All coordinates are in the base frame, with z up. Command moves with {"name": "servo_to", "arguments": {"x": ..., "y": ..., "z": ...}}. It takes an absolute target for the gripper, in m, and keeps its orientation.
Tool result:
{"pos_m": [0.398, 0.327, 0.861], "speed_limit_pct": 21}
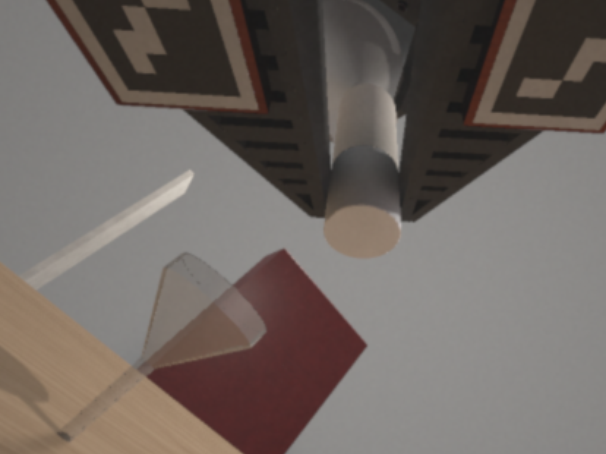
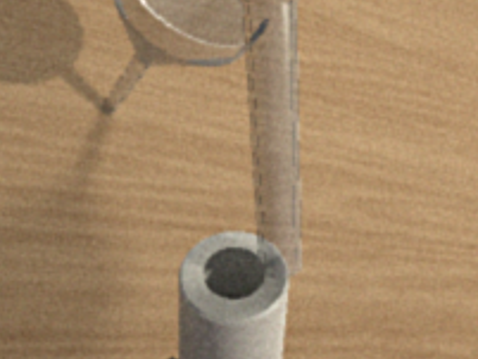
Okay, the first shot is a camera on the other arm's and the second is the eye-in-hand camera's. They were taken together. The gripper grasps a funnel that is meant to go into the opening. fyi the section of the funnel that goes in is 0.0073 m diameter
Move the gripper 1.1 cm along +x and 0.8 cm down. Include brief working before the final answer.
Now at [0.398, 0.327, 0.861]
Move by [0.011, 0.000, -0.008]
x: 0.398 + 0.011 = 0.409
y: 0.327 + 0.000 = 0.327
z: 0.861 - 0.008 = 0.853
Answer: {"name": "servo_to", "arguments": {"x": 0.409, "y": 0.327, "z": 0.853}}
